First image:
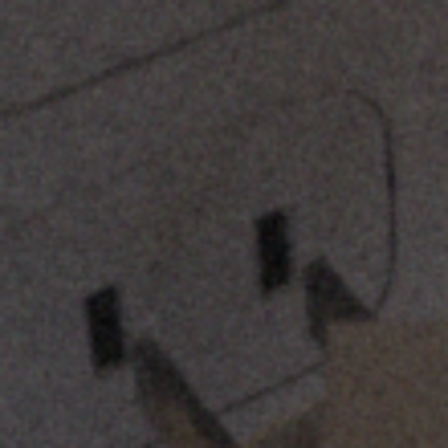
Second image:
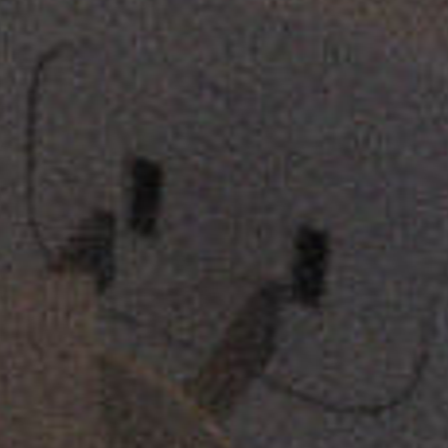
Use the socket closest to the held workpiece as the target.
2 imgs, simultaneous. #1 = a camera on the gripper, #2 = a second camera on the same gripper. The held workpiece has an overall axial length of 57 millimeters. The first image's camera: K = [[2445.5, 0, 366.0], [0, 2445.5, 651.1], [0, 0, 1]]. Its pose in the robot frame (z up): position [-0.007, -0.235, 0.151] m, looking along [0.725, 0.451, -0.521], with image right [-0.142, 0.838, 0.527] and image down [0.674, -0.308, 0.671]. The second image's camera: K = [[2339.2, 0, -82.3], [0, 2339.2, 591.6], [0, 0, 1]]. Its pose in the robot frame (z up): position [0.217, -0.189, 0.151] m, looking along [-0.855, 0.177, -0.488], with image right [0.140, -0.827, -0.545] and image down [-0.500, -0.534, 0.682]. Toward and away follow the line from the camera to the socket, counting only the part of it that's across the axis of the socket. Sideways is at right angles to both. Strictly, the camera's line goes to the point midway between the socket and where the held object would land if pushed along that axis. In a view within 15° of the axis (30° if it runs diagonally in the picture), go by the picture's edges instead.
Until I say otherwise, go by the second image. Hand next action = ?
It's lined up and straight, so slide it straight in.
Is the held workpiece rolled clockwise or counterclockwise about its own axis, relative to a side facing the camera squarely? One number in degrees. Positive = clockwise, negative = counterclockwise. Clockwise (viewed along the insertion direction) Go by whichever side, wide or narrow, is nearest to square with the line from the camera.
-23
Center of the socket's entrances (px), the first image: (194, 292)
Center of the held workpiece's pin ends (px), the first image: (228, 331)
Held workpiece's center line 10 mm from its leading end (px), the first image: (307, 426)
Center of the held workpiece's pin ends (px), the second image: (190, 275)
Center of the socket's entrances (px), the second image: (223, 234)
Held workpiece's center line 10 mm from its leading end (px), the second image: (115, 370)
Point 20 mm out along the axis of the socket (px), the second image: (72, 424)
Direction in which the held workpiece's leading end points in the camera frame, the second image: [0.54, -0.69, 0.48]
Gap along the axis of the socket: 4.4 mm
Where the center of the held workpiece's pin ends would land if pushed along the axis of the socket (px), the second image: (222, 235)
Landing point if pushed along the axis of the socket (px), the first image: (194, 290)
